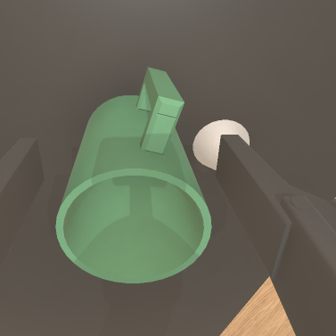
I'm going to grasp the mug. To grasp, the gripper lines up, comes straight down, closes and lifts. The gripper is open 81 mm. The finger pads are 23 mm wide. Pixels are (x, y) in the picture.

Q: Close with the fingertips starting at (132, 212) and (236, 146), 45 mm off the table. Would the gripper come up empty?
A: Yes
